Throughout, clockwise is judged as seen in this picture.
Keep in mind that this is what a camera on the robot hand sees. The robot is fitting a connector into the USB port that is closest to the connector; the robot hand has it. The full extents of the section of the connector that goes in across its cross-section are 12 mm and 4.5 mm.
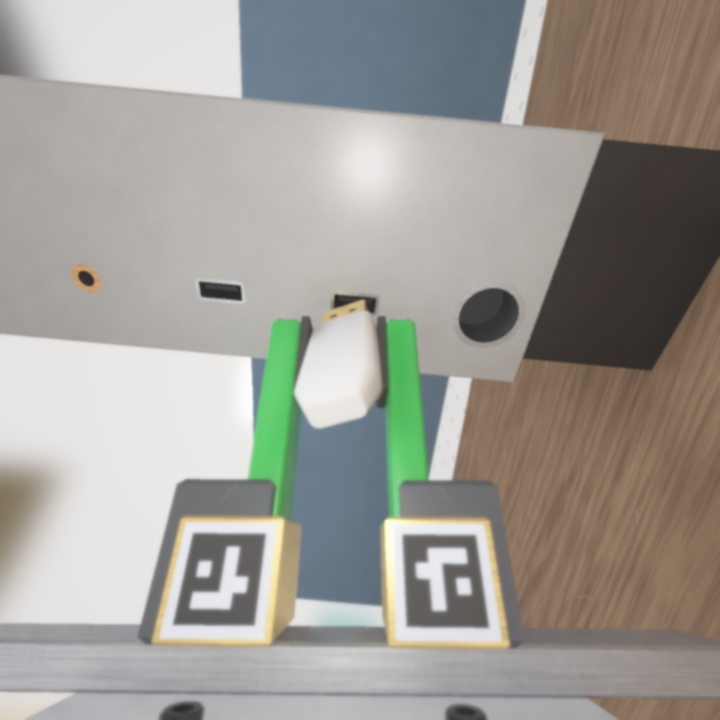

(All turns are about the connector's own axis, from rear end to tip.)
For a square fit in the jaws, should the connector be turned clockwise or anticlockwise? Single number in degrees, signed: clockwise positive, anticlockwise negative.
18.7

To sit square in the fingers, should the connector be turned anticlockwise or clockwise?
clockwise

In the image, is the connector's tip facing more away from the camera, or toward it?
away
